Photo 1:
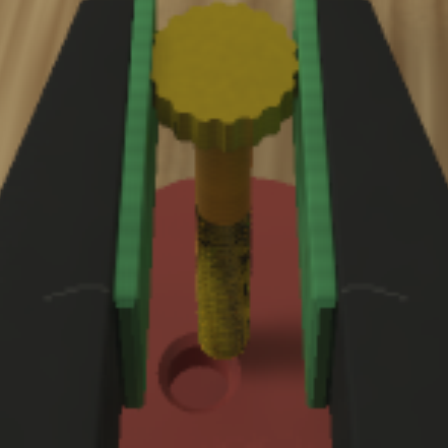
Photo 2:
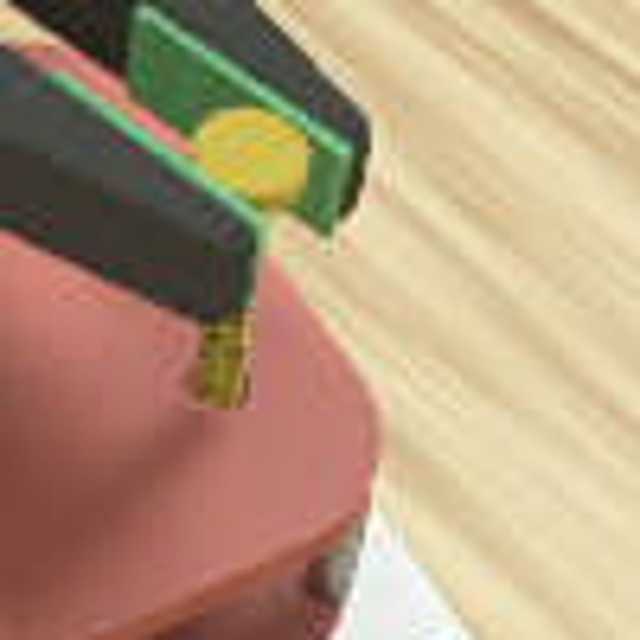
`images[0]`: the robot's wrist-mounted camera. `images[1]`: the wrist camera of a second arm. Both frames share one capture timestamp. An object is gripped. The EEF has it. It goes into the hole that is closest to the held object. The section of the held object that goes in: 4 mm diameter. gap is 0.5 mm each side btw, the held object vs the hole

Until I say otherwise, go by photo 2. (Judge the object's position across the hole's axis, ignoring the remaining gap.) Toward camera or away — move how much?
2.5 mm away from the camera.
